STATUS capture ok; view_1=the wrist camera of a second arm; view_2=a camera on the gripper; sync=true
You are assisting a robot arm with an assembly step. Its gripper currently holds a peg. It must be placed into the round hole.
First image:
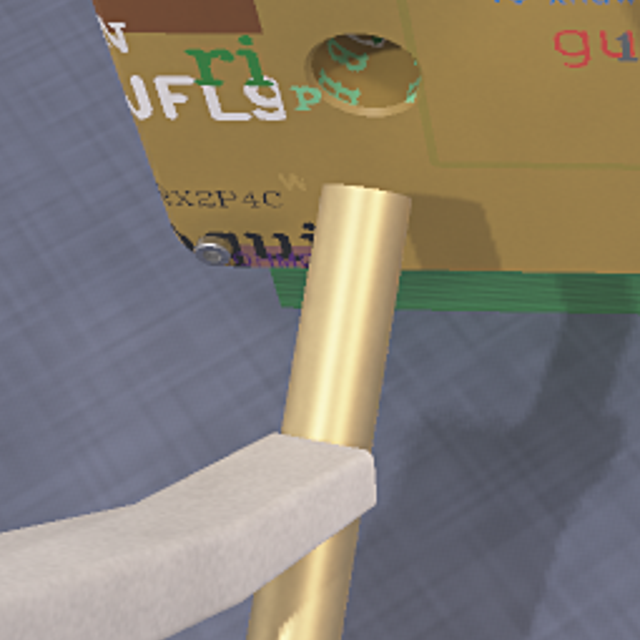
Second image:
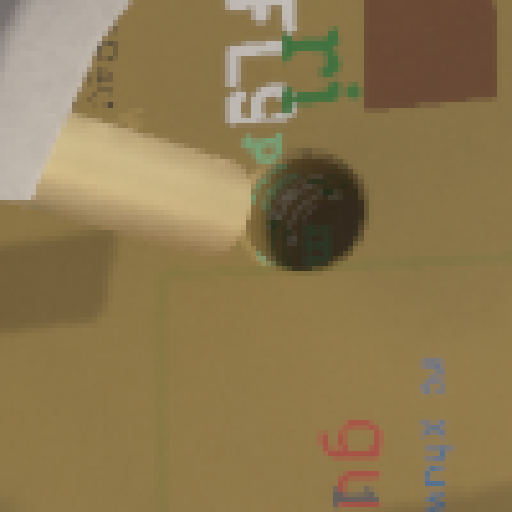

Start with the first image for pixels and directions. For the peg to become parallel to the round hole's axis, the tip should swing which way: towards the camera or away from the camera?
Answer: Away

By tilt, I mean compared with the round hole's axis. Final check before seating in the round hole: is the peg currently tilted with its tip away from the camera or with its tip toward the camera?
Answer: It is tilted with its tip 33° toward the camera.

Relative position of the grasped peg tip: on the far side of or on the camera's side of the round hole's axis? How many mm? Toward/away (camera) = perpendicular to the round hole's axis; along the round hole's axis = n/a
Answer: 5 mm to the far side

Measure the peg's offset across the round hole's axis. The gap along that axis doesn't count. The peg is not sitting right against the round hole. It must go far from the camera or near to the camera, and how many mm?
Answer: Near to the camera, by 5 mm.
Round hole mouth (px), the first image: (364, 75)
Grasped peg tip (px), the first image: (367, 192)
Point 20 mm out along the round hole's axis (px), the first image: (336, 205)
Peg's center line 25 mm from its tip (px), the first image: (331, 407)
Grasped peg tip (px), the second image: (217, 208)
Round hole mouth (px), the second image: (301, 212)
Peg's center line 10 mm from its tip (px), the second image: (142, 187)
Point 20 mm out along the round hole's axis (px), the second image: (253, 177)
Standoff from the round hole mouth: 13 mm
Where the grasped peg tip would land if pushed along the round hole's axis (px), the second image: (251, 230)
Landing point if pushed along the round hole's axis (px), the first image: (385, 107)
